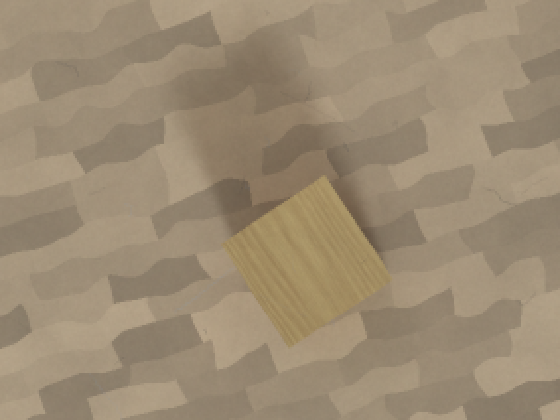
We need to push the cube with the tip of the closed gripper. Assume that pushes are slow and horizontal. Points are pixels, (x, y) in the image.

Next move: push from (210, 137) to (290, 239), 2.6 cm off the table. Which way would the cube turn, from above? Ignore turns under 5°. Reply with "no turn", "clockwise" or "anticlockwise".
no turn

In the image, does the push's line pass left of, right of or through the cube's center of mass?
Through it

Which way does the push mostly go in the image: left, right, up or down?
down
